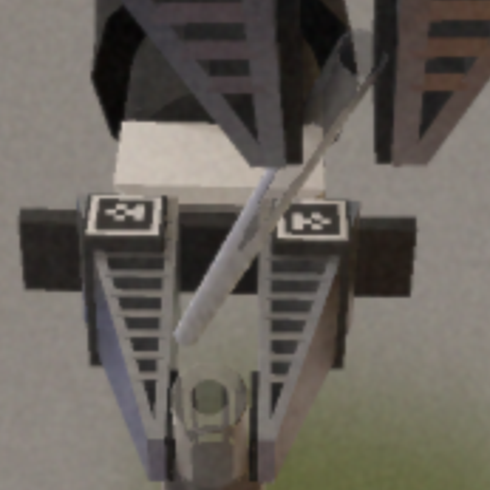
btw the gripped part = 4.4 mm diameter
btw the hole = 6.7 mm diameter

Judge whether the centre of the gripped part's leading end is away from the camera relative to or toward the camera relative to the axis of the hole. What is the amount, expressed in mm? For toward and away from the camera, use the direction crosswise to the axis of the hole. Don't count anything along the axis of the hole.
9.7 mm away
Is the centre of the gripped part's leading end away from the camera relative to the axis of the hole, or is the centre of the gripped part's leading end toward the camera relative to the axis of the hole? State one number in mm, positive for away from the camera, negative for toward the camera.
9.7
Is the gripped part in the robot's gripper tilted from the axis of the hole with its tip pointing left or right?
left
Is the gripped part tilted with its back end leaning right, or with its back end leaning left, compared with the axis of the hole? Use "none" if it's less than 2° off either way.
right
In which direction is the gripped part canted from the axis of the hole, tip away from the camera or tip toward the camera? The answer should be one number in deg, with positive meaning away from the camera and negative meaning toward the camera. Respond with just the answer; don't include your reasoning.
14
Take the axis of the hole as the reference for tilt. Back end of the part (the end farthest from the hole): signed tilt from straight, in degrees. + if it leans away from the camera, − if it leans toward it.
-14°
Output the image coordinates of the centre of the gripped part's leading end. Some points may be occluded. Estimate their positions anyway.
x=187, y=334
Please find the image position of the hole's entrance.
x=209, y=397
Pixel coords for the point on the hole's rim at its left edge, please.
x=190, y=398
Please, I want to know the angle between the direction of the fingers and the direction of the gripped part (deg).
23
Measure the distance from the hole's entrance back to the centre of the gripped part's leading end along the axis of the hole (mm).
5.9
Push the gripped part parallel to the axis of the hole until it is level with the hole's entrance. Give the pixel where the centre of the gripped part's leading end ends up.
x=187, y=347
